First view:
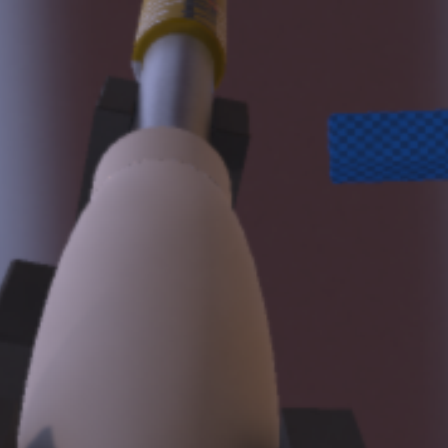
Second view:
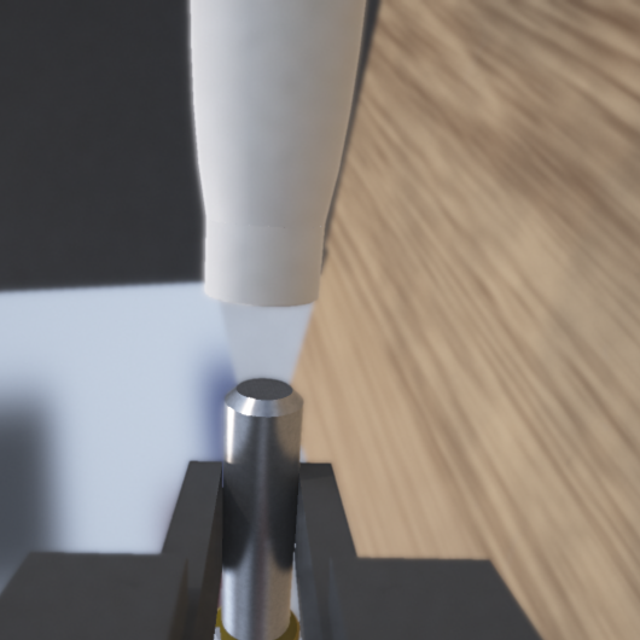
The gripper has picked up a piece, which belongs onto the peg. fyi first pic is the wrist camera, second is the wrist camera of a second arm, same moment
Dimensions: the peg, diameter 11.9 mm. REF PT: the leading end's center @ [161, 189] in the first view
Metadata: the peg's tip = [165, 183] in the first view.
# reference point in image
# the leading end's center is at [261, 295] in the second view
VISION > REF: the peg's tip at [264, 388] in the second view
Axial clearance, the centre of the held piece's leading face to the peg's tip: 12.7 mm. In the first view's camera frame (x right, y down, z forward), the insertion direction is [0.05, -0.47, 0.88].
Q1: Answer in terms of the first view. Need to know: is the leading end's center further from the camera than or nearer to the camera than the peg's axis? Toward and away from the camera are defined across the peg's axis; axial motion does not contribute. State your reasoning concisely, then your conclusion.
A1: The first view: leading end at [161, 189], peg at [165, 183]
The second view: leading end at [261, 295], peg at [264, 388]
Let g be the gap along the axis, d the offset away from the first view's camera, and s the offset to the right in the first view
s ≈ -0.4 mm
In the first view it looks 0.7 mm out along the axis: 0.45 g + 0.89 d = 0.7
In the second view it looks 13.8 mm out along the axis: 0.92 g - 0.4 d + 0.04 s = 13.8
Solving: g = 12.6 mm, d = -5.6 mm
Answer: Nearer
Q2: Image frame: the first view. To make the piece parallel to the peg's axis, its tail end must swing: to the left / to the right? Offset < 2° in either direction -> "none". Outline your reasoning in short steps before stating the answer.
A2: Leading end at [161, 189]
50 mm back along its center line: [150, 419]
If it were straight, that would be at [133, 443]
The difference has a component of 14.5 px to the right
At about 11.3 px/mm, that's 14.5 / 11.3 = 1.3 mm
Its tail end leans asin(1.3 / 50) = 1° that way, so its leading end points to the left
Answer: none
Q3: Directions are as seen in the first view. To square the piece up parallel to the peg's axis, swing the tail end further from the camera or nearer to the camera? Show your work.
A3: If it were straight, the piece would be seen about 27° from end-on
It's seen about 24° from end-on
Its tail end leans 27 - 24 = 3° nearer to the camera, so its leading end points further from the camera
Answer: Further
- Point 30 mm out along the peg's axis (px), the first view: [153, 301]
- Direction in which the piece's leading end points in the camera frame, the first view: [0.02, -0.42, 0.91]
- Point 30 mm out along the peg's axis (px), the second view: [272, 175]
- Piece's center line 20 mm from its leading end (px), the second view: [269, 152]
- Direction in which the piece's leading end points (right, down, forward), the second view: [-0.05, 0.95, 0.31]
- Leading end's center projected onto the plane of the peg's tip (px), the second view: [258, 374]
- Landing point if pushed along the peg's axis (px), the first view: [166, 146]
